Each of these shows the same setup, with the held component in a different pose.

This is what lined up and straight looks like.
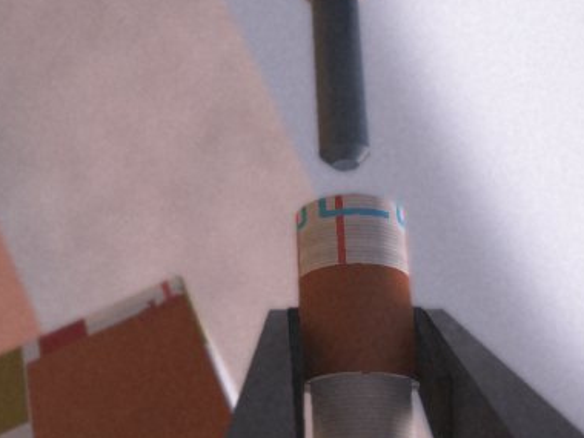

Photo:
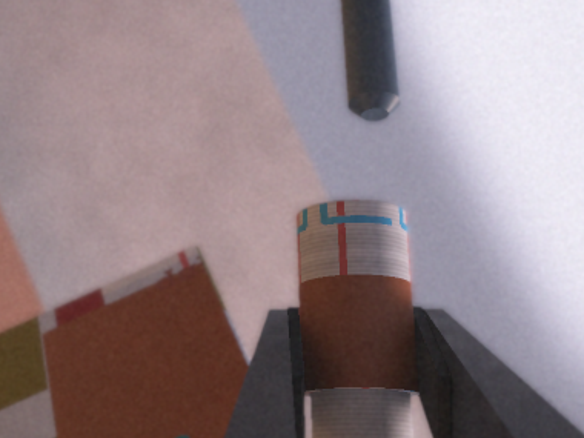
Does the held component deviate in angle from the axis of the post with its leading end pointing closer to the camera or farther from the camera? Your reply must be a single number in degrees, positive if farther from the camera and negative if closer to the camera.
-8
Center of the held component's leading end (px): (350, 213)
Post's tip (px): (374, 115)
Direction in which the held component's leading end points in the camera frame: [0.02, -0.94, 0.35]

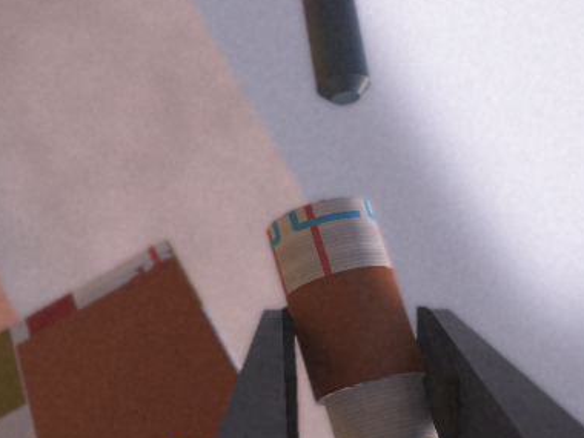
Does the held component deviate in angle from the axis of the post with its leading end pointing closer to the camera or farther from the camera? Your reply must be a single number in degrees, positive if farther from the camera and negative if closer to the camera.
-4
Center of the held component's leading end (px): (317, 217)
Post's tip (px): (345, 98)
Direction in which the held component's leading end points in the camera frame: [-0.21, -0.88, 0.42]

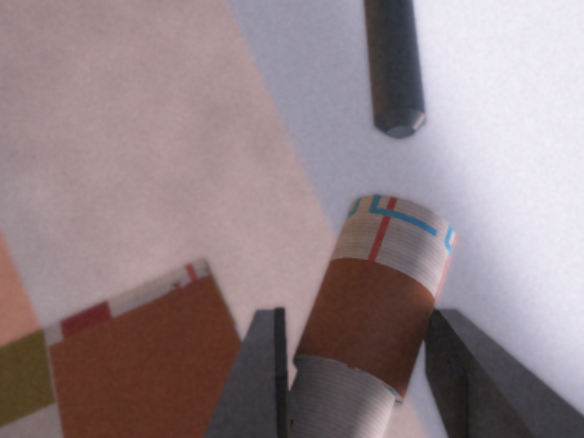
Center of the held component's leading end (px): (402, 221)
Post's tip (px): (401, 132)
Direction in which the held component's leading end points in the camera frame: [0.41, -0.82, 0.41]

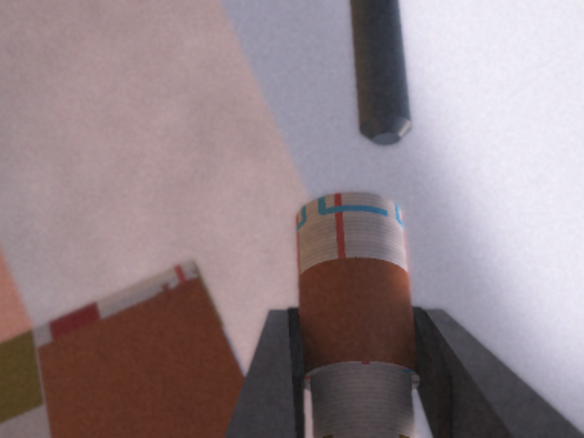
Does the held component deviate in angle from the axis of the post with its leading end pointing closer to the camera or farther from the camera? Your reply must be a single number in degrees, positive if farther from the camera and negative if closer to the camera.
5
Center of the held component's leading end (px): (348, 216)
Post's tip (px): (386, 139)
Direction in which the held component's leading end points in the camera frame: [0.05, -0.83, 0.55]

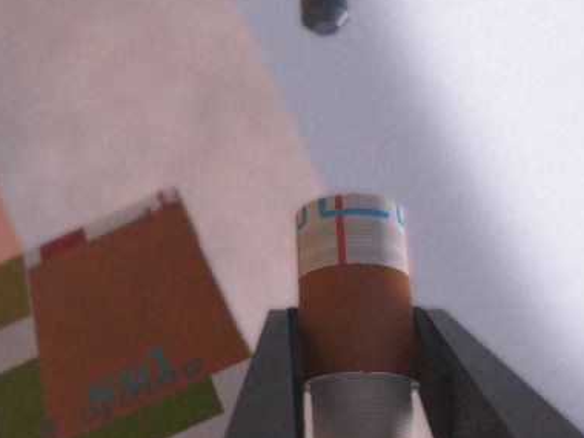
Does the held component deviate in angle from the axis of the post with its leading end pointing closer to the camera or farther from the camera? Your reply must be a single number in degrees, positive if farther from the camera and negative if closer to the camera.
0
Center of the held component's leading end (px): (348, 214)
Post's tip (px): (325, 29)
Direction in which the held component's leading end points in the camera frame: [0.04, -0.88, 0.48]

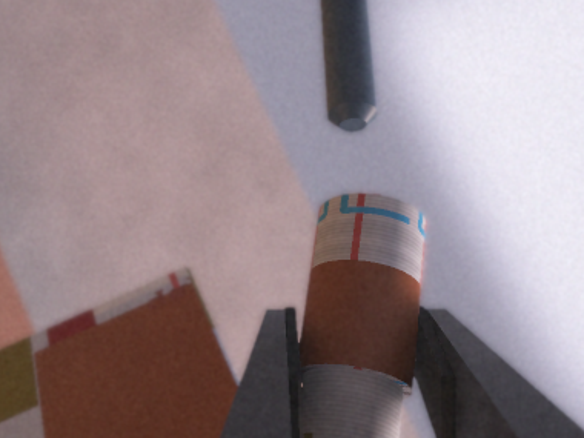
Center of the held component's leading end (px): (372, 216)
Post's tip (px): (353, 125)
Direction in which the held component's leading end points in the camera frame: [0.21, -0.85, 0.48]
